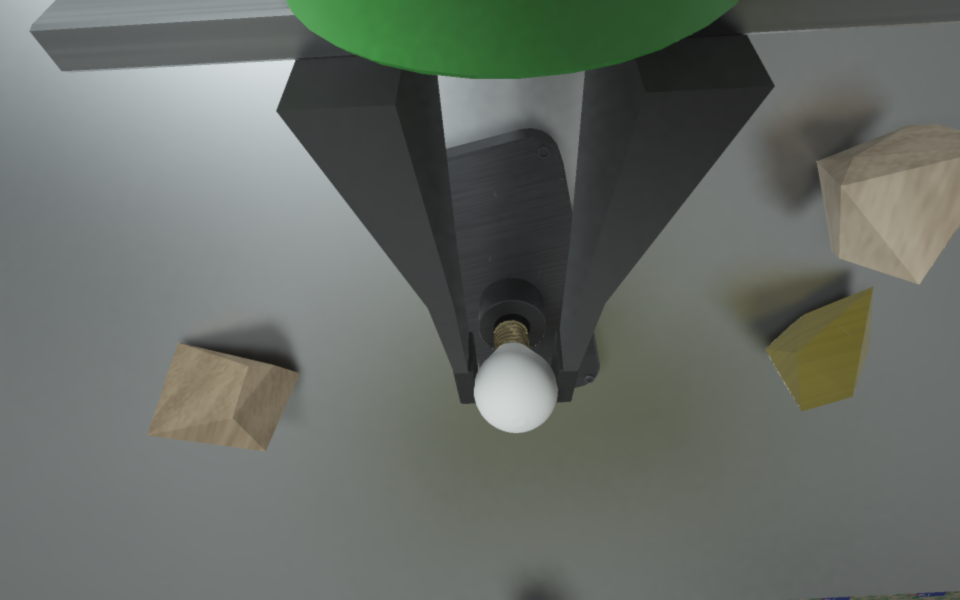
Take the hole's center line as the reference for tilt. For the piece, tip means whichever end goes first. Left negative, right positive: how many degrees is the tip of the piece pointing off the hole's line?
-2°

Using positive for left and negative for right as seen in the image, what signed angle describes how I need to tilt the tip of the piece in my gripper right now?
-2°
